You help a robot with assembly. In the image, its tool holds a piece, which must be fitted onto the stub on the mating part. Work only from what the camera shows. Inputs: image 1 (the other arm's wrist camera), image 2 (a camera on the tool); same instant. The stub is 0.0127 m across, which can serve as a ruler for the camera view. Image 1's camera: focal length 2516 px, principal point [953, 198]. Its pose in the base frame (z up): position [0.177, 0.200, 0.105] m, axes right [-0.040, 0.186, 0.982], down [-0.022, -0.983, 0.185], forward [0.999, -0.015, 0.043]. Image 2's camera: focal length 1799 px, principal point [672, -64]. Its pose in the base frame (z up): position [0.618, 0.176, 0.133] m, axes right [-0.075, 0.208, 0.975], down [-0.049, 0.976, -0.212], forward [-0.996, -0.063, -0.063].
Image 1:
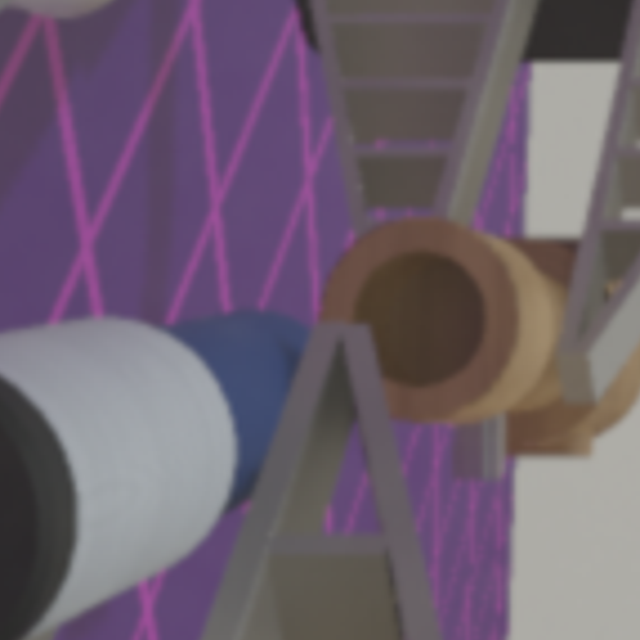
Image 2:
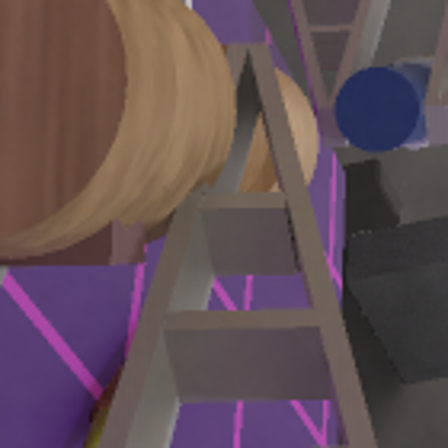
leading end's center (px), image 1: [419, 318]
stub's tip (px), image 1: [253, 399]
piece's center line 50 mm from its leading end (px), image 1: [524, 342]
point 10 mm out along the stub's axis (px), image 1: [291, 386]
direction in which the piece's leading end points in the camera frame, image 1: [-0.03, -0.10, -0.99]
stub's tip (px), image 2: [376, 109]
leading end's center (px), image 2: [228, 146]
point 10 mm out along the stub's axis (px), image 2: [362, 112]
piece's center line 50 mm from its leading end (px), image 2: [80, 111]
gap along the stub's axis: 68.2 mm
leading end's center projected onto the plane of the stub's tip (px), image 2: [357, 119]
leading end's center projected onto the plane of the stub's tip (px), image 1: [212, 380]

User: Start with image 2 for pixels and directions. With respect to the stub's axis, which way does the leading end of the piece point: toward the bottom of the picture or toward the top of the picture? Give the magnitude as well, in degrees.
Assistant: down, 7°

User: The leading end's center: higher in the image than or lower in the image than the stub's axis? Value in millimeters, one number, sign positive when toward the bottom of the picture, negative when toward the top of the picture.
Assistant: 1.4

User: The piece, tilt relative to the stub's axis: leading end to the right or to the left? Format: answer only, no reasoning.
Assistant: left

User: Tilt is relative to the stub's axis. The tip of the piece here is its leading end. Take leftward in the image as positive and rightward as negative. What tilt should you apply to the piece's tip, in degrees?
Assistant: -2°
